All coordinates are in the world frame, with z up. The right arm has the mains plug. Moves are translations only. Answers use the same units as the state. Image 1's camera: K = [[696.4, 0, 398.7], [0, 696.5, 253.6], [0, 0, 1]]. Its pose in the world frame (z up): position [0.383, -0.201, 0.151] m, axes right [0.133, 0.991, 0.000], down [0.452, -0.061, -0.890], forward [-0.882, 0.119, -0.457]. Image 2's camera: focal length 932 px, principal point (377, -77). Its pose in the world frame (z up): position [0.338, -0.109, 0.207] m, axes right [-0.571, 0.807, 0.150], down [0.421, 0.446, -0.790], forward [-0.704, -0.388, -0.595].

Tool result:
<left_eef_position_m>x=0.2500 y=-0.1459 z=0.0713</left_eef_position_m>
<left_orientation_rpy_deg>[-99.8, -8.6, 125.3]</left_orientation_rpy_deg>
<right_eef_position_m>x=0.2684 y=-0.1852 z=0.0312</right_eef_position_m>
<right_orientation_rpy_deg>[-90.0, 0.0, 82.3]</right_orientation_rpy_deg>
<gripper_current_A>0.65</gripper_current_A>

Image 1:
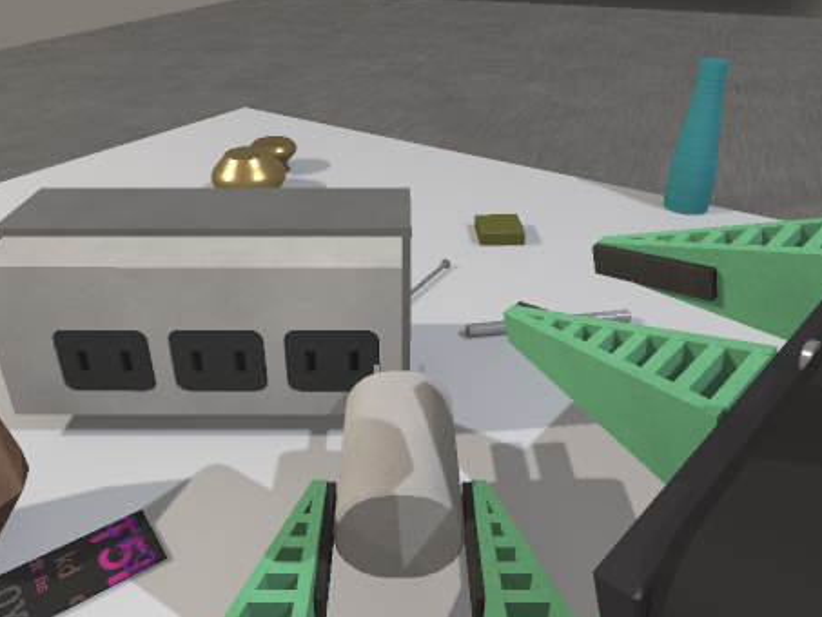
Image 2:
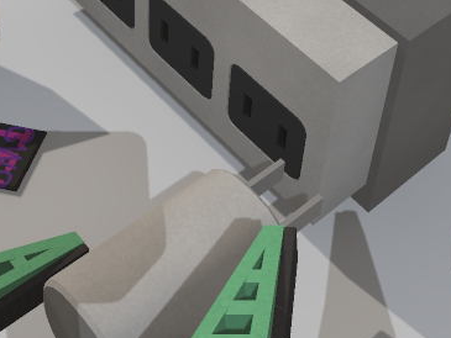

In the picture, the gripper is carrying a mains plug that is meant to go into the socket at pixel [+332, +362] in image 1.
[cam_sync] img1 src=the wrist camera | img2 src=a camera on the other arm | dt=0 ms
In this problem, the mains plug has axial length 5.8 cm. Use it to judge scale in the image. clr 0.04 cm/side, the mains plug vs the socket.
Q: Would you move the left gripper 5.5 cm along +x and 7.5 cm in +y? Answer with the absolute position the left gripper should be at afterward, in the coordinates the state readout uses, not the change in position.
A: x=0.3050 y=-0.0709 z=0.0713
